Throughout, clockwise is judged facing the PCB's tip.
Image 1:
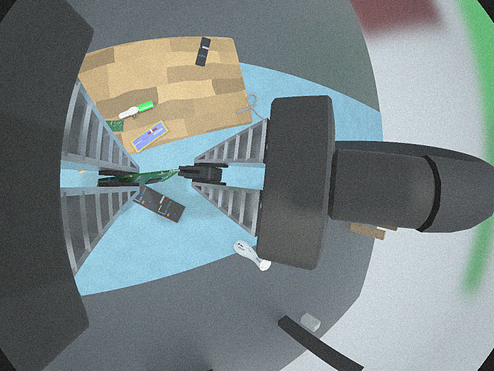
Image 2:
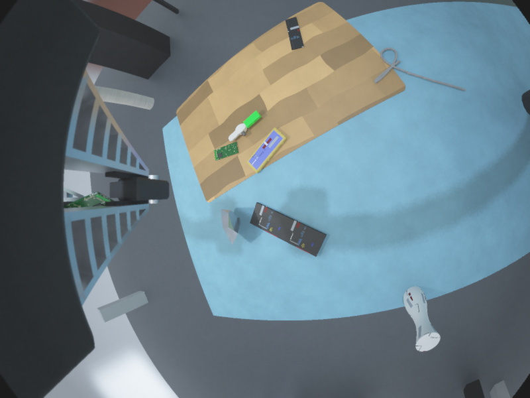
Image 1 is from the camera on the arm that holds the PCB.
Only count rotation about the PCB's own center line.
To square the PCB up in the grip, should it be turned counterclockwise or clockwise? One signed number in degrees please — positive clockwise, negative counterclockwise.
-17
